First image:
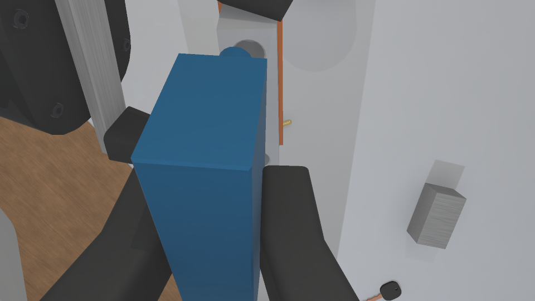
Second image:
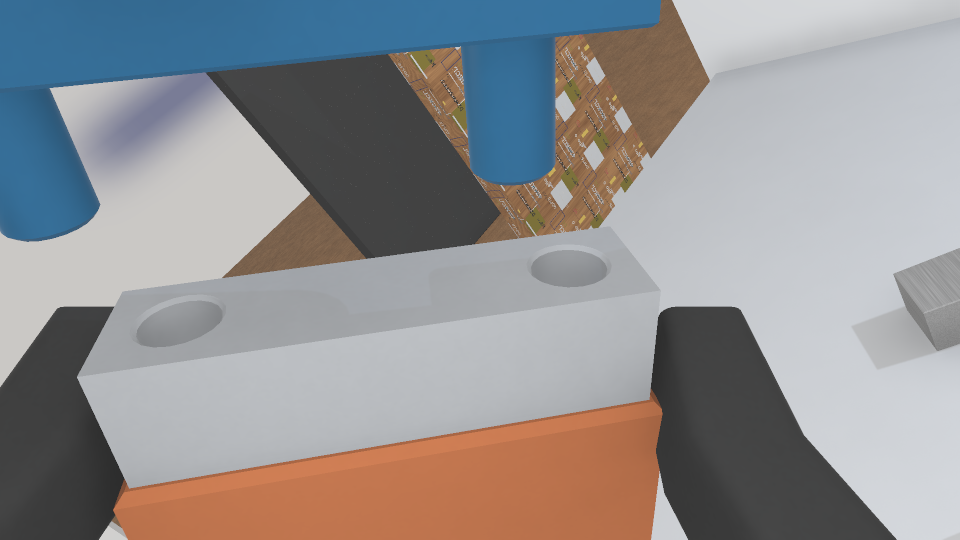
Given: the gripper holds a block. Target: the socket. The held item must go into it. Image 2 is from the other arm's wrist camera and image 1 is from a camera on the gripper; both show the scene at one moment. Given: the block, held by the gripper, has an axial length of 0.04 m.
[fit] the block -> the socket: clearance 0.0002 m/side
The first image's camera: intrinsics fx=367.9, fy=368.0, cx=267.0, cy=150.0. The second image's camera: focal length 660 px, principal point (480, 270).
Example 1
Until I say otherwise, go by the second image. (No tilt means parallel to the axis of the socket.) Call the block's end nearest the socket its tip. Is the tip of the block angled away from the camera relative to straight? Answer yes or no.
yes

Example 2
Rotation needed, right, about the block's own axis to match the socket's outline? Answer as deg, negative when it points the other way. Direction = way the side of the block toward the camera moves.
3

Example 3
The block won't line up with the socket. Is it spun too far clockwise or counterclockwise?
It's spun 3° too far clockwise.

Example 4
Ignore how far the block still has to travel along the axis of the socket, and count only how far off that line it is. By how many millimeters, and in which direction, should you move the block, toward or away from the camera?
2.1 mm away from the camera

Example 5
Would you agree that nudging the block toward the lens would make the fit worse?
Yes
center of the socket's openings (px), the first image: (253, 115)
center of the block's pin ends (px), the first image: (239, 129)
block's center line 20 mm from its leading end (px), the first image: (227, 189)
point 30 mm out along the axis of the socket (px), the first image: (247, 196)
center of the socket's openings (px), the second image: (381, 290)
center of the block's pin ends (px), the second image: (289, 194)
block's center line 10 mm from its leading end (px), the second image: (262, 86)
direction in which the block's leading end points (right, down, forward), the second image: [0.06, 0.83, 0.56]
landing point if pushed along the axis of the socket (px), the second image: (315, 314)
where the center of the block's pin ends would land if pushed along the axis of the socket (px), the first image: (242, 97)

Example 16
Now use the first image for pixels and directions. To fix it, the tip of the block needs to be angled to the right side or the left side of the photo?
It needs to be angled to the left side.

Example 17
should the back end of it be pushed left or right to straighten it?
right

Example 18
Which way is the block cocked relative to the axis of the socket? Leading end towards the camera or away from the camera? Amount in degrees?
1° away
